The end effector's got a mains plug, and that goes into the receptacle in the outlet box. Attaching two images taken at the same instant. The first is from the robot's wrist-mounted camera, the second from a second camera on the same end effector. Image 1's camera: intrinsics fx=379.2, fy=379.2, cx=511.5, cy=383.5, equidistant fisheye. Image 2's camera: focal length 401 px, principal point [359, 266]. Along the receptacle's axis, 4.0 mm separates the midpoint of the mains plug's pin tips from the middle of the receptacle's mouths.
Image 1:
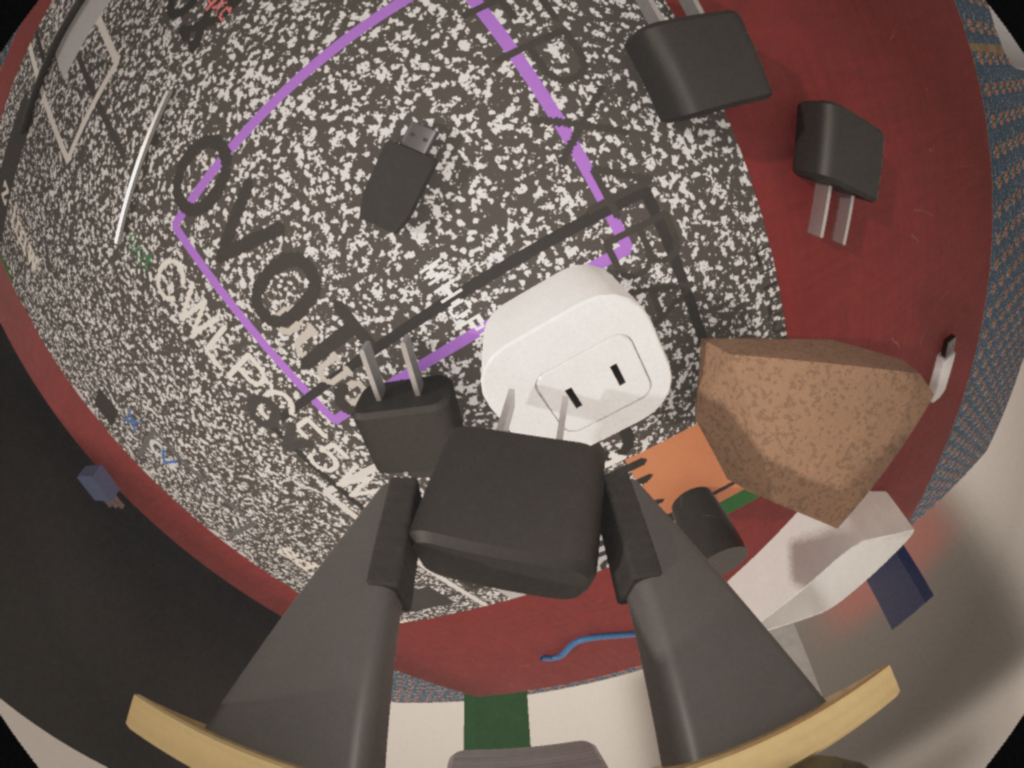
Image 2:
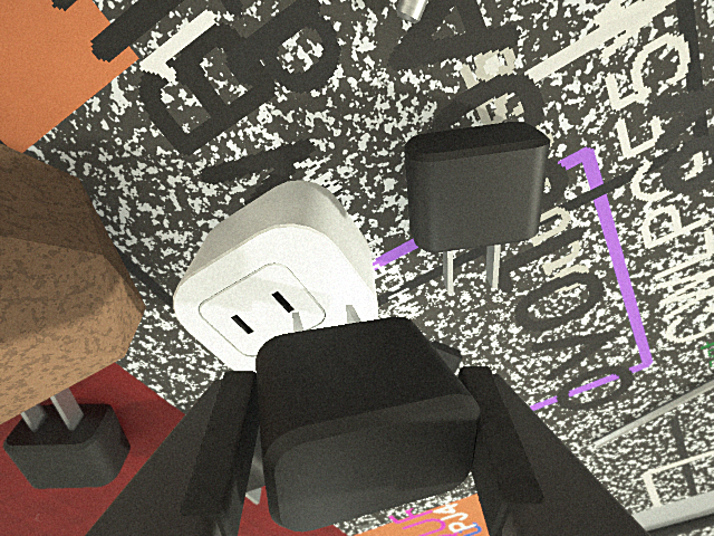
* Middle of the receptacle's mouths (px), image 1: [595, 386]
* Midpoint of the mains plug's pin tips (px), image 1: [538, 400]
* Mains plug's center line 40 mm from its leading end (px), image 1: [502, 557]
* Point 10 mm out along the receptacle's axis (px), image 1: [605, 410]
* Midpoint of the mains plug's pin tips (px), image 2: [322, 319]
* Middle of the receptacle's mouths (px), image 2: [262, 313]
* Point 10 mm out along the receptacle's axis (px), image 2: [255, 341]
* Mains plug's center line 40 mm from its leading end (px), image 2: [374, 451]
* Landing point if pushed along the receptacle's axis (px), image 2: [323, 308]
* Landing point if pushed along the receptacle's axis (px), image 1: [536, 391]
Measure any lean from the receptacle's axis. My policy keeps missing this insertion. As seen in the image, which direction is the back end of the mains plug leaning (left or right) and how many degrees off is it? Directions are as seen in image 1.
Left, 16 degrees
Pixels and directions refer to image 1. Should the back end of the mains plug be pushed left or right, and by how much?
Right, 16°
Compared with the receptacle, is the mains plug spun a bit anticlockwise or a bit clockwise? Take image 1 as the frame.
clockwise
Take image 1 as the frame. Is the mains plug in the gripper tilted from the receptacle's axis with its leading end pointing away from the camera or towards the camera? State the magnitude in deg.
Towards, 5 degrees
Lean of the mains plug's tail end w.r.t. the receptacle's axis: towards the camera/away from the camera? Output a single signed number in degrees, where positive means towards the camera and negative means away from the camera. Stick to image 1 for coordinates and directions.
-5
